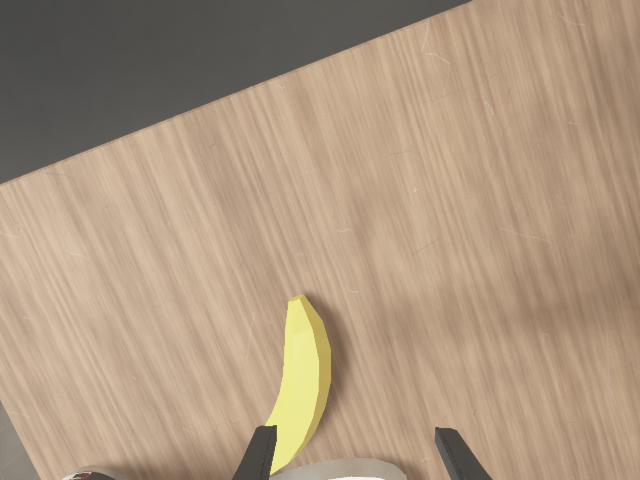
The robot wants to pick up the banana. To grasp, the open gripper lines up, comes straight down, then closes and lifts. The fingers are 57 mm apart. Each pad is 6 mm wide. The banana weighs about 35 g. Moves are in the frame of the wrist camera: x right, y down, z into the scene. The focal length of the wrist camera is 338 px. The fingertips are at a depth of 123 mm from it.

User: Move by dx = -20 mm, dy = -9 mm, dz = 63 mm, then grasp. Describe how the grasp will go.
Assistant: It's held firmly, and lifts cleanly.

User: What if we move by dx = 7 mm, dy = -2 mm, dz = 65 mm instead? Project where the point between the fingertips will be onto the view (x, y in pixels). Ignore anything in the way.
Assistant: [354, 361]

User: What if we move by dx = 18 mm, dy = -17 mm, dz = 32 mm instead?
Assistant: [387, 355]
